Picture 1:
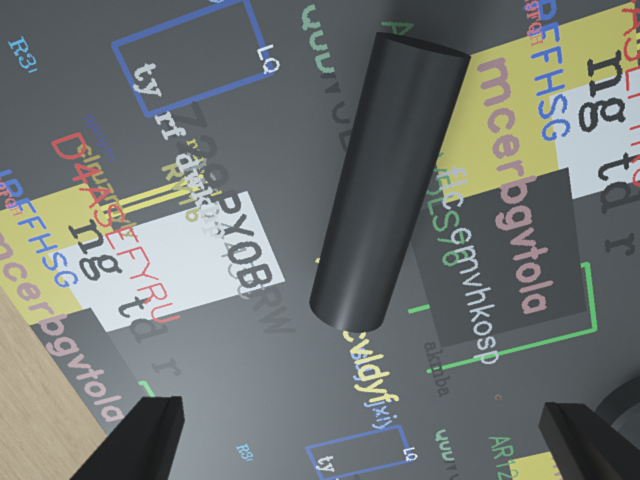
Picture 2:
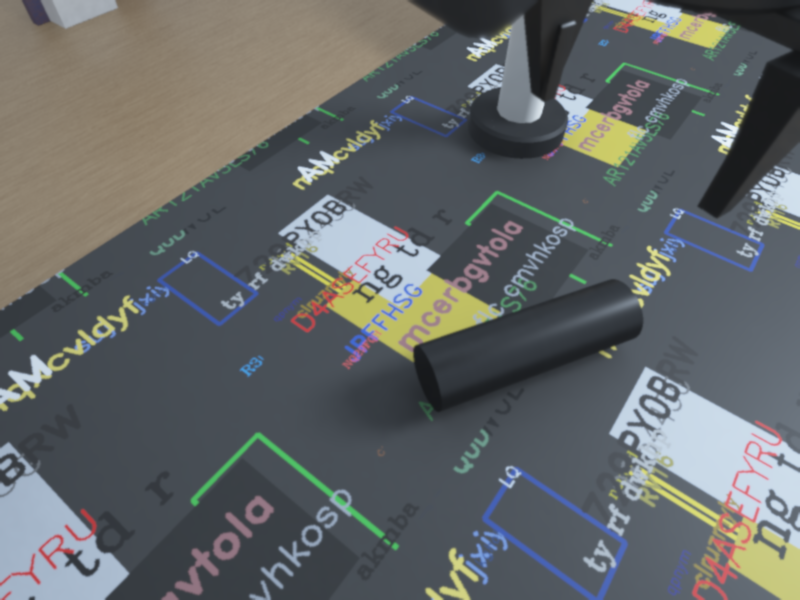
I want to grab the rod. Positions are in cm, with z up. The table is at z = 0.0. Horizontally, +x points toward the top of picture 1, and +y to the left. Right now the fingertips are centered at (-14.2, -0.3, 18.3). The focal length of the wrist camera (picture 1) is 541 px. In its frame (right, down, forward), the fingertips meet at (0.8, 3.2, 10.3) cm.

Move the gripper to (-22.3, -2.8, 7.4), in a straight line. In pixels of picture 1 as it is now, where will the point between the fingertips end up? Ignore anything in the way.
(394, 363)

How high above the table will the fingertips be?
7.4 cm

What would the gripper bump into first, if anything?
Nothing

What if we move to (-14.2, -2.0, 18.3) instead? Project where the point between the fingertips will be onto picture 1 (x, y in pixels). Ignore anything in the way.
(448, 410)
